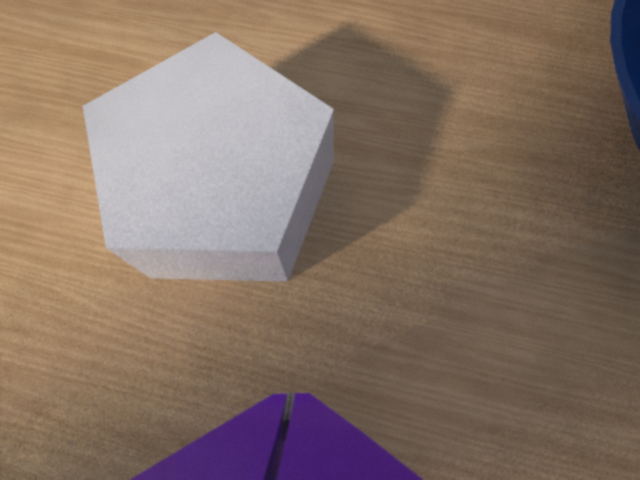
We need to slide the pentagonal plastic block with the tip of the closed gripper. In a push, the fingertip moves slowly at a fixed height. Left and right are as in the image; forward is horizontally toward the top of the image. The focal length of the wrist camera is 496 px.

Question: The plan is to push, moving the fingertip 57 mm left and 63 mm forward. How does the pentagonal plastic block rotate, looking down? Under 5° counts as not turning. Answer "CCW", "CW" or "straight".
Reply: CW
